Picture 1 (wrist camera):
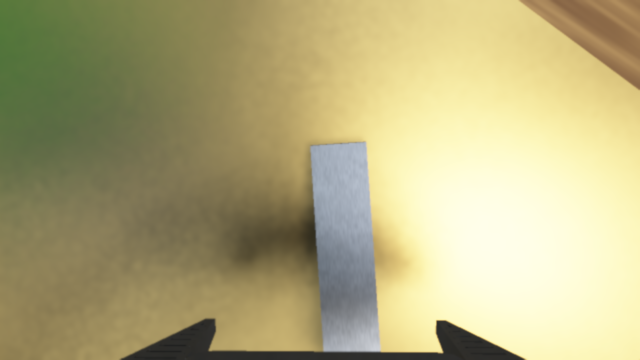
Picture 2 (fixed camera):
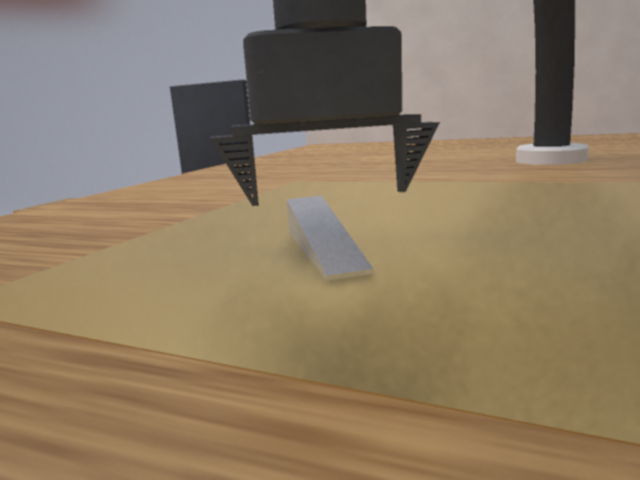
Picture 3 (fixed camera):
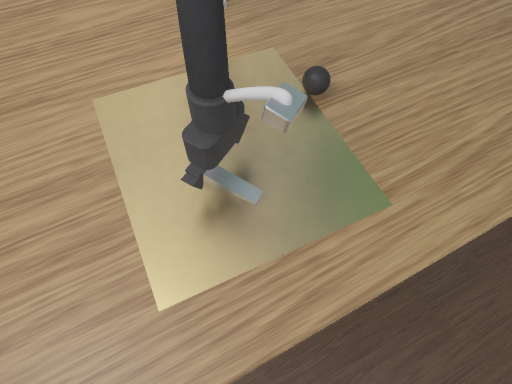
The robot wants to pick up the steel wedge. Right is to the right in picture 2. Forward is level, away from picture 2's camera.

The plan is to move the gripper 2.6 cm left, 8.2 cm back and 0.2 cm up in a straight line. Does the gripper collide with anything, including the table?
No
